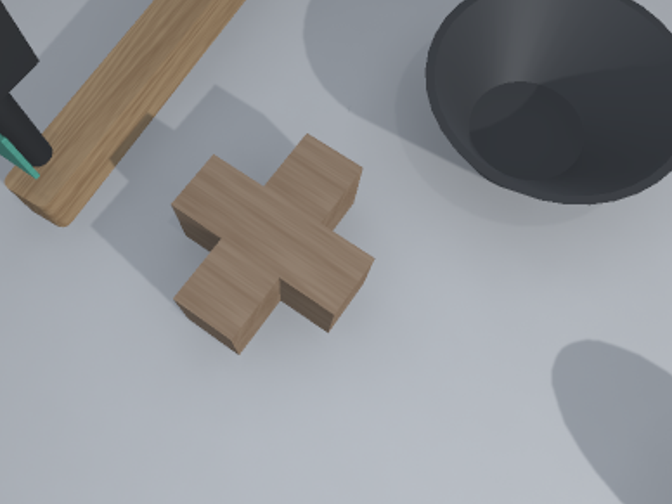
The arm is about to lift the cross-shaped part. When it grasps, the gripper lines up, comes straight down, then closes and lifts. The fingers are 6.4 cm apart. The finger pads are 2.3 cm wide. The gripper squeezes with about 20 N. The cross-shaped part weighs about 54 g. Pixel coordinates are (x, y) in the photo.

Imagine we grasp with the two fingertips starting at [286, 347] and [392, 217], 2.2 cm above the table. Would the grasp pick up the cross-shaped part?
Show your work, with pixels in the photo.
Way in: clear.
The fingers overlap it by 0.5 cm from their tips.
Width at the pads: 2.6 cm
Once gripped, the pads press on it head-on.
Weight: about 54 g
Center of mass: [272, 246], 2.9 cm horizontally from the middle of where it's gripped
The pads can hold that.
Answer: Yes
